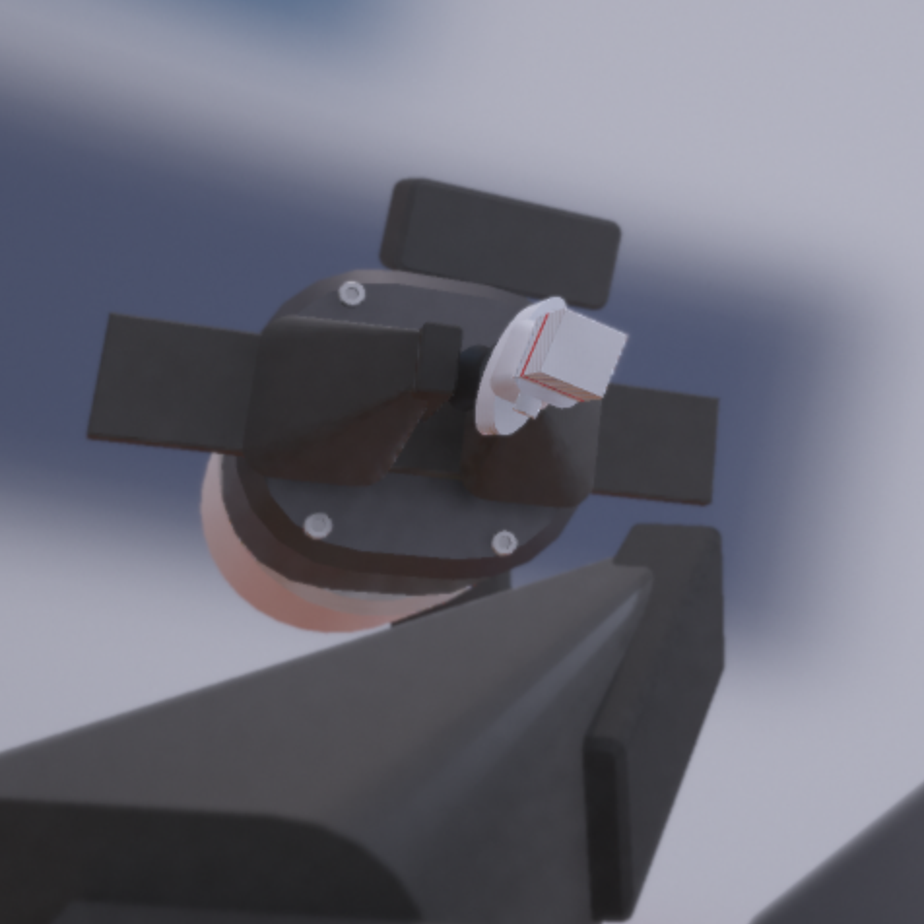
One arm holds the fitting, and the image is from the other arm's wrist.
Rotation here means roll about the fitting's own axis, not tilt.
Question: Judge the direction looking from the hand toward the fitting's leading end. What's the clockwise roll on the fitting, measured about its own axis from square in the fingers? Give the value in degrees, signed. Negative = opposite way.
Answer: -15
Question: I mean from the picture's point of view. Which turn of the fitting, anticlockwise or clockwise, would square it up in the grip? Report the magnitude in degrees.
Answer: Anticlockwise, 15°
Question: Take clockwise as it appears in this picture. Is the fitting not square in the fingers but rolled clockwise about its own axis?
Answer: Yes
